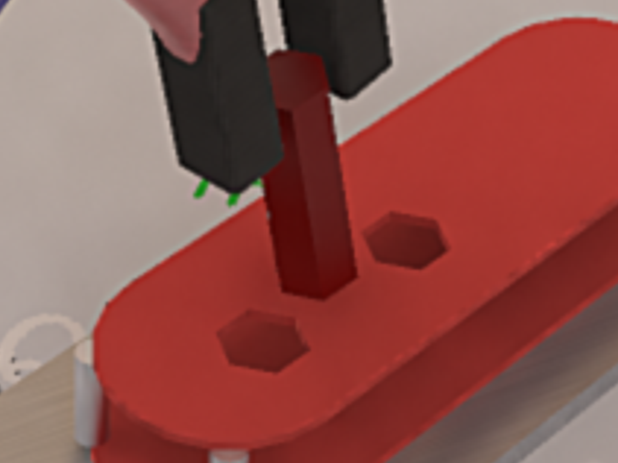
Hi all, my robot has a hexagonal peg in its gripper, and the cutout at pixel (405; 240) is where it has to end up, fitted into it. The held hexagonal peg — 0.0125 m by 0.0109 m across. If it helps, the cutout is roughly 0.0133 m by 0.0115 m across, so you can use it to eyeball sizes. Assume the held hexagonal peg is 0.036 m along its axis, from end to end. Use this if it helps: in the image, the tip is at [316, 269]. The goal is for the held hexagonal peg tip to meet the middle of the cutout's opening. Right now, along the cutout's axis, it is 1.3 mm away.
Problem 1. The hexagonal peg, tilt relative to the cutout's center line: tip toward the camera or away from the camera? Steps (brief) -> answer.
Tip at [316, 269]
30 mm back along its center line: [290, 112]
If it were straight, that would be at [327, 99]
The difference has a component of 13.3 px toward the camera
At about 4.62 px/mm, that's 13.3 / 4.62 = 2.9 mm
Its upper end leans asin(2.9 / 30) = 6° that way, so its tip points away from the camera
Answer: away

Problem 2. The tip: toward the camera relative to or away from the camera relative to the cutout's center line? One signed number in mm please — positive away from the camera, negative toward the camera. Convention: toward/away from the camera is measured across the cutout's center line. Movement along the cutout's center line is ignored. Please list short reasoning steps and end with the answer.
Tip at [316, 269], cutout at [405, 240]
Gap along the axis ≈ 1.3 mm
Pushed straight in, it lands at [315, 276]
Its miss has a component of 43.5 px toward the camera
Scale that way ≈ 4.67 px/mm
Offset = 43.5 / 4.67 = 9.3 mm
Answer: -9.3

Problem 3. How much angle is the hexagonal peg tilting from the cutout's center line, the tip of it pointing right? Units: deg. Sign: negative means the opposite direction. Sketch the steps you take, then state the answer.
Tip at [316, 269]
30 mm back along its center line: [290, 112]
If it were straight, that would be at [327, 99]
The difference has a component of 36.1 px left
At about 7.49 px/mm, that's 36.1 / 7.49 = 4.8 mm
Its upper end leans asin(4.8 / 30) = 9° that way, so its tip points right
Answer: 9

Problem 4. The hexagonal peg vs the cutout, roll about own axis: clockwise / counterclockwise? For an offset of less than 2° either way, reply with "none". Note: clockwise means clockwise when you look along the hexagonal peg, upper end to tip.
clockwise

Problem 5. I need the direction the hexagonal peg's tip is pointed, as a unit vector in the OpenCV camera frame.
[0.13, 0.78, 0.61]
